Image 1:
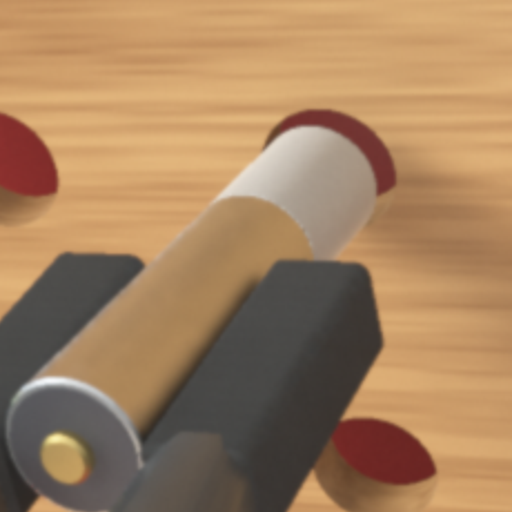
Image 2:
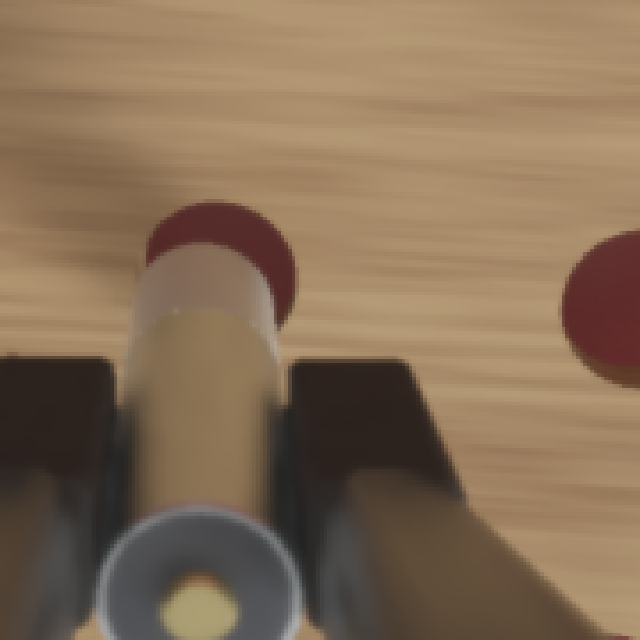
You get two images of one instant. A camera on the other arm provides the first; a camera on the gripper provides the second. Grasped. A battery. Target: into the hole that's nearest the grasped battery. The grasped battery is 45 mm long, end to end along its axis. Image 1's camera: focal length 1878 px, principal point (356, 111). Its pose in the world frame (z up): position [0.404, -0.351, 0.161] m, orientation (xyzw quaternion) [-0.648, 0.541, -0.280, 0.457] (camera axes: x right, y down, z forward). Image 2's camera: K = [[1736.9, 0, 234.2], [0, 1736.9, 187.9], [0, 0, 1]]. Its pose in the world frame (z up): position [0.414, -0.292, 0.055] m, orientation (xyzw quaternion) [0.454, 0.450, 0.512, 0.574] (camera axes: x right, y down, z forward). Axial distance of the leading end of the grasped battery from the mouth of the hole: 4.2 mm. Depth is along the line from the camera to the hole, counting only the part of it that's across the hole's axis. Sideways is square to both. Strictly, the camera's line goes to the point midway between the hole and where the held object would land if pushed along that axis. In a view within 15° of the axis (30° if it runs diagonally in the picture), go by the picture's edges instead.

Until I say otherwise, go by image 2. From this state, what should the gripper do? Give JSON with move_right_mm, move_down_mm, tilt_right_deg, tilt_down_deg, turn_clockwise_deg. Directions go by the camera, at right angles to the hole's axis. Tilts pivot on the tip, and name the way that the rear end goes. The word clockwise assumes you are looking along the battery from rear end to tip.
{"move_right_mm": 0.8, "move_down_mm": -1.2, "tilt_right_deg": -5, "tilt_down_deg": -5, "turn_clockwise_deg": 0}
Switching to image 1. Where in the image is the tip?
(320, 181)
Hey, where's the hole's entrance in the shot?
(328, 171)
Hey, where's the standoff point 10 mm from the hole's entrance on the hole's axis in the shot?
(295, 228)
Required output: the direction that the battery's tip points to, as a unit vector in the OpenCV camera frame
[0.35, -0.37, 0.86]
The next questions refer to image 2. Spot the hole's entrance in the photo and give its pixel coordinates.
(216, 280)
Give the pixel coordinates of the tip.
(201, 309)
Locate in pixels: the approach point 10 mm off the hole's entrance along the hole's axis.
(205, 313)
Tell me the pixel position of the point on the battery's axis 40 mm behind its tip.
(199, 563)
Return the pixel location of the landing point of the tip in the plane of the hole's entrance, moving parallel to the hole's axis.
(206, 296)
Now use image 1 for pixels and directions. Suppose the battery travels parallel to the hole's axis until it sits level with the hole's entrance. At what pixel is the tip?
(333, 158)
